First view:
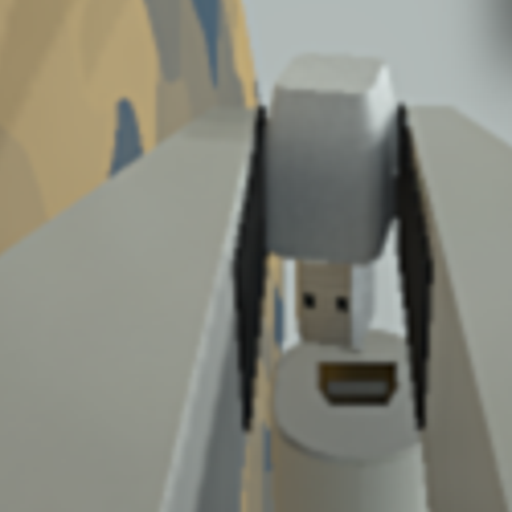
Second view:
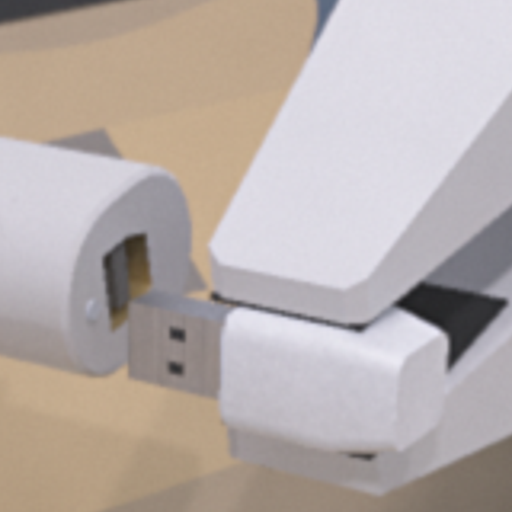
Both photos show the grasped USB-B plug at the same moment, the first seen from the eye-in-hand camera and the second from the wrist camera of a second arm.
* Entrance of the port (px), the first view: [358, 383]
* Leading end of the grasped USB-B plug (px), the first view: [333, 327]
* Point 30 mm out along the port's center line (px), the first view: [360, 131]
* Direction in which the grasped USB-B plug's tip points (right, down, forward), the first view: [0.01, 0.93, 0.38]
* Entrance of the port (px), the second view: [128, 277]
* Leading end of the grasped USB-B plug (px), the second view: [147, 329]
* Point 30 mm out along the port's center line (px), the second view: [397, 335]
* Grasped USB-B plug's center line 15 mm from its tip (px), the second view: [279, 359]
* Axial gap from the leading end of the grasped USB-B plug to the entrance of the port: 4.5 mm
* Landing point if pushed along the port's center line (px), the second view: [108, 320]
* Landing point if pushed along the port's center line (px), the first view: [333, 360]

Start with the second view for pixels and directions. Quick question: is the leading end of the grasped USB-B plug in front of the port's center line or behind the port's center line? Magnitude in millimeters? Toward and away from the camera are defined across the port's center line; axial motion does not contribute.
In front, 2.0 mm

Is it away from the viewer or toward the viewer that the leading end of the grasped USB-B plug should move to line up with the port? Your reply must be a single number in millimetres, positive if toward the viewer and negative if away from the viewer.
-2.0

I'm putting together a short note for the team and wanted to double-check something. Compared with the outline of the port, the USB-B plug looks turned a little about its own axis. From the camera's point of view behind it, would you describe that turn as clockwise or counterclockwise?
Clockwise

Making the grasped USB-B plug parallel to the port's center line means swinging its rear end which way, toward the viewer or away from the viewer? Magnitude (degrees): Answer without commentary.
0°
